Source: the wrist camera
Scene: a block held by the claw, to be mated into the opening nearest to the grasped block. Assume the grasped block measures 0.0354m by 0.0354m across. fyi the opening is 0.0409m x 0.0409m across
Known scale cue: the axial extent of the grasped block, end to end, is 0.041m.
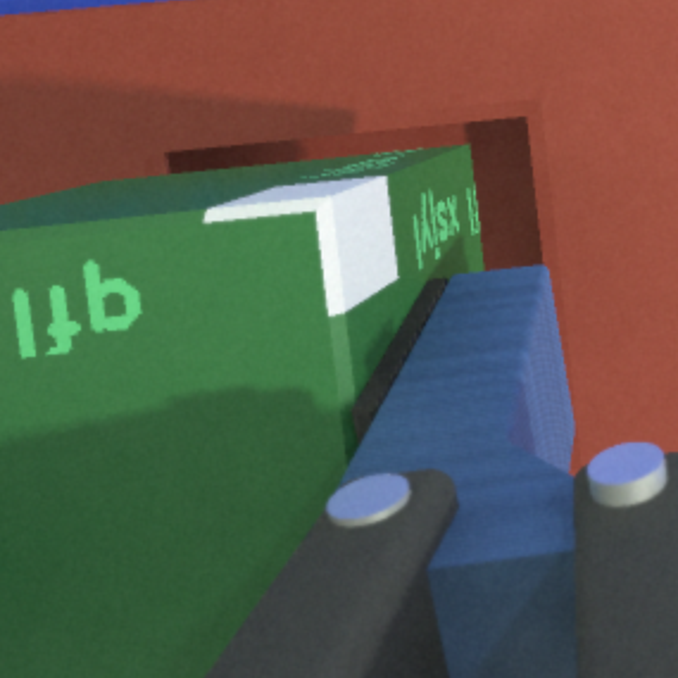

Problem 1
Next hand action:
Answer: It's lined up and straight, so push it straight in.
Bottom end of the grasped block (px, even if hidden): x=312, y=333
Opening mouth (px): x=366, y=306
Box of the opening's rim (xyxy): [160, 116, 563, 499]
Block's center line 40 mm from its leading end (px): x=107, y=464
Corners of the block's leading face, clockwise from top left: x=116, y=187, x=464, y=152, x=501, y=473, x=159, y=516
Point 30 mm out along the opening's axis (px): x=261, y=375
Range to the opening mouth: 17.3 cm
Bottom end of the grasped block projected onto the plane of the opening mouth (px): x=379, y=291
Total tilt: 0°
